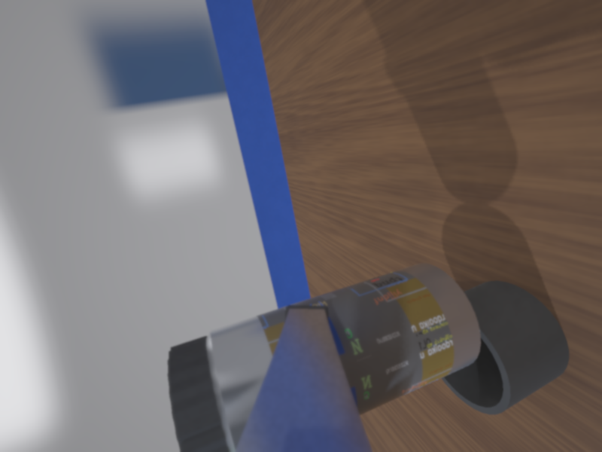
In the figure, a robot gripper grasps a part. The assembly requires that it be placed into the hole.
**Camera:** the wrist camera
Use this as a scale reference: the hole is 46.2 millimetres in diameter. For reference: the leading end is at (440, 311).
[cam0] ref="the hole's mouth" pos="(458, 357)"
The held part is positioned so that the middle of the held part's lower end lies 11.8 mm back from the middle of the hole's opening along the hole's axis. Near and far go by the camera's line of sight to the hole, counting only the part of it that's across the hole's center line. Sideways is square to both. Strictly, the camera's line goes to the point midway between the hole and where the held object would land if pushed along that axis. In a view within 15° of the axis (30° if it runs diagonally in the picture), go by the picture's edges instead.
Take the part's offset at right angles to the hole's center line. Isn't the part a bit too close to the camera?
Yes
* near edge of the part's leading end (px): (466, 295)
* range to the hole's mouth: 18.3 cm
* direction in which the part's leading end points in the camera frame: [0.93, -0.24, 0.28]
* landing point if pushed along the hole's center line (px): (461, 302)
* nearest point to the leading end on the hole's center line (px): (439, 367)
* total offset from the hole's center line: 32.0 mm
